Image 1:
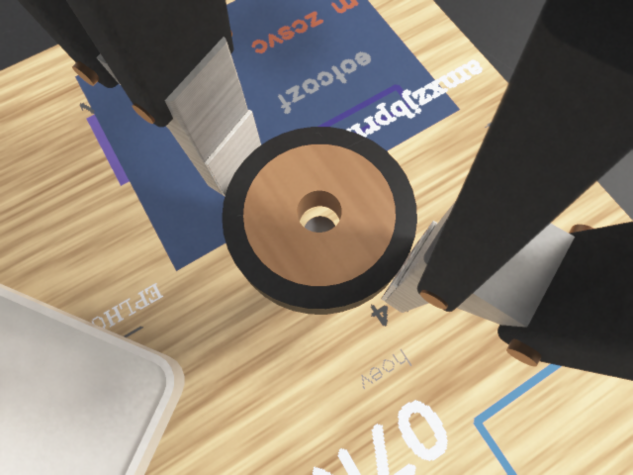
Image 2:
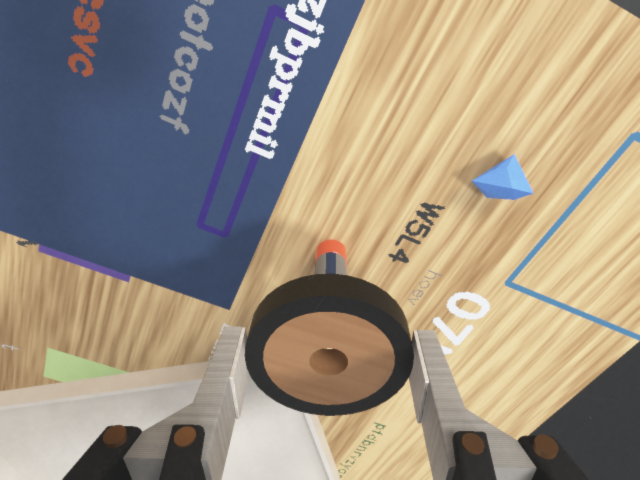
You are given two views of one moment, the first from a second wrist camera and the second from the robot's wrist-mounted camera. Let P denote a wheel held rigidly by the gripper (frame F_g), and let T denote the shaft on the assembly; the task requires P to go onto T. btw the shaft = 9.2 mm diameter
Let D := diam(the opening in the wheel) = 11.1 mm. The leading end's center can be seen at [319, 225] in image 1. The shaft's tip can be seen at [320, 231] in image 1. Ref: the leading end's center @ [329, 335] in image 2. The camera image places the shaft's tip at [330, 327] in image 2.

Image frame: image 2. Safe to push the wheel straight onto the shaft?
Yes. It's lined up and straight, so guide it straight on.
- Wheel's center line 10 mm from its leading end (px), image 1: [319, 211]
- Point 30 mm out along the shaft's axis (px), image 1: [319, 185]
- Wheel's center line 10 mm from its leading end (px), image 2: [328, 360]
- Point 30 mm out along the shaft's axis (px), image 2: [329, 409]
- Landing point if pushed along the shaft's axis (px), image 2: [329, 326]
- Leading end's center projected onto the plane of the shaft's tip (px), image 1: [319, 230]
